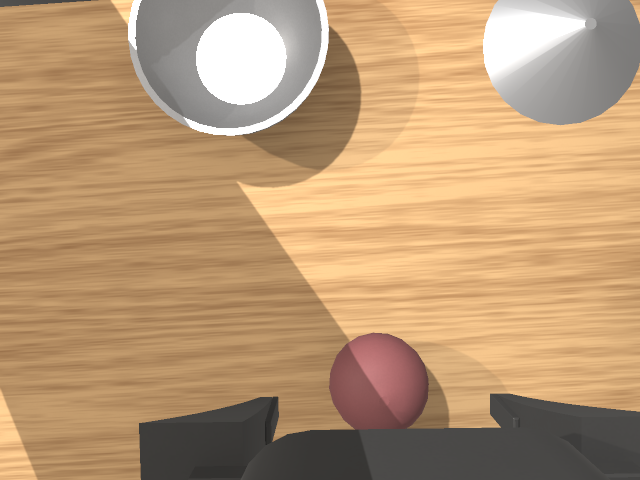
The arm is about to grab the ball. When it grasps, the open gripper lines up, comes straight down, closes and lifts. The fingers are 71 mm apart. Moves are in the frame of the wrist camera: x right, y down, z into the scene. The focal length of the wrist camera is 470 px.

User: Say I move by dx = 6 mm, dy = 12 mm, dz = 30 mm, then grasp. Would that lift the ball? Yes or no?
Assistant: No

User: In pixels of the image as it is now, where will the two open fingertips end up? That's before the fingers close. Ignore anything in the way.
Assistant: [299, 409] and [476, 406]

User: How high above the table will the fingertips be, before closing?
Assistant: 50 mm

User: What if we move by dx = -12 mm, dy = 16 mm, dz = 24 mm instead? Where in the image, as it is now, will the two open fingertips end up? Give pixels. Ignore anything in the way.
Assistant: [253, 426] and [436, 423]

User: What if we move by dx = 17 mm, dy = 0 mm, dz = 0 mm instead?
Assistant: [328, 406] and [539, 403]
